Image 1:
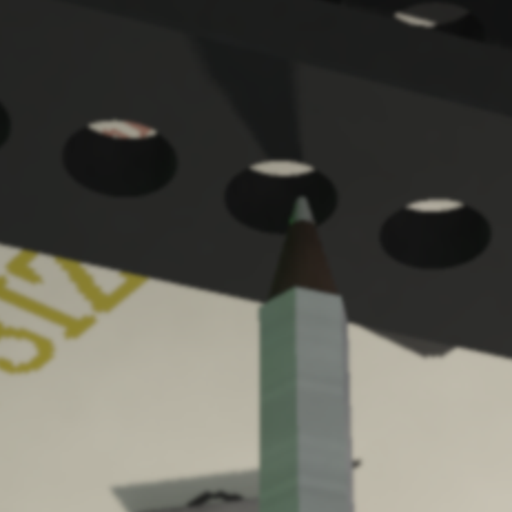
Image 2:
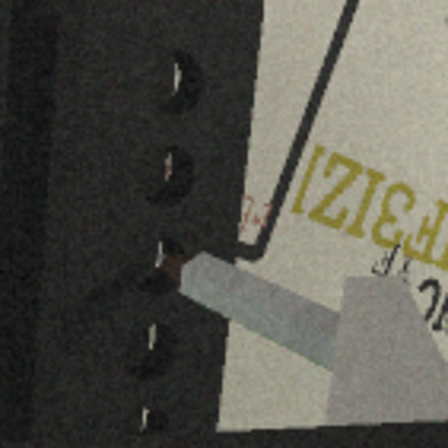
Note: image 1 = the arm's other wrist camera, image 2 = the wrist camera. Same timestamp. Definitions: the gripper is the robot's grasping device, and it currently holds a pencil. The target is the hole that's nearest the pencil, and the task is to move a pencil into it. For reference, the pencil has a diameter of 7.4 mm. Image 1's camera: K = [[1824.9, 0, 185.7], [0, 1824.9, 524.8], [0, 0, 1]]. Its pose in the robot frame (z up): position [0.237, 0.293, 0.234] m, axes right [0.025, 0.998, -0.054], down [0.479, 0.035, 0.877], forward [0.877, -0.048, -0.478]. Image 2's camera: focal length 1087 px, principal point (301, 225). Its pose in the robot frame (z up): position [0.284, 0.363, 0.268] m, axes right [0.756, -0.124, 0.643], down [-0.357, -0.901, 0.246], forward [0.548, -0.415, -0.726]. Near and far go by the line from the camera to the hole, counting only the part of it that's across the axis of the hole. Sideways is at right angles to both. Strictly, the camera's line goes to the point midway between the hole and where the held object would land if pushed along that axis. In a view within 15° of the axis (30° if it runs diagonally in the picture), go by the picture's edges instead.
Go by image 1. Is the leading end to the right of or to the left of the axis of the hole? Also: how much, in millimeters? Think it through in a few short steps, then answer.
Leading end at (301, 200), hole at (280, 199)
Gap along the axis ≈ 0.2 mm
Pushed straight in, it lands at (301, 199)
Its miss has a component of 20.6 px to the right
Scale that way ≈ 12.36 px/mm
Offset = 20.6 / 12.36 = 1.7 mm
=> Right, 1.7 mm
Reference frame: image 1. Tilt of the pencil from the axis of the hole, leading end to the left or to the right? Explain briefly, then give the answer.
Leading end at (301, 200)
20 mm back along its center line: (305, 405)
If it were straight, that would be at (295, 409)
The difference has a component of 9.8 px to the right
At about 13.26 px/mm, that's 9.8 / 13.26 = 0.7 mm
Its back end leans asin(0.7 / 20) = 2° that way, so its leading end points to the left
=> Left
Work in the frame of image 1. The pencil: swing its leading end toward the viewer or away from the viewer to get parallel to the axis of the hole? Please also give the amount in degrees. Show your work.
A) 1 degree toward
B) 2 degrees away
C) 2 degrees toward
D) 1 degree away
If it were straight, the pencil would be seen about 51° from end-on
It's seen about 49° from end-on
Its back end leans 51 - 49 = 2° toward the viewer, so its leading end points away from the viewer
=> C
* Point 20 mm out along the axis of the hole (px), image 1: (273, 407)
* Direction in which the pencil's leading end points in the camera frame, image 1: [0.02, -0.86, 0.51]
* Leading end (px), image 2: (157, 257)
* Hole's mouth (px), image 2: (159, 266)
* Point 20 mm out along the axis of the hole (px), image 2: (241, 307)
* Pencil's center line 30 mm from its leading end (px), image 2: (279, 315)
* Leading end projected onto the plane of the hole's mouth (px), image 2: (157, 256)
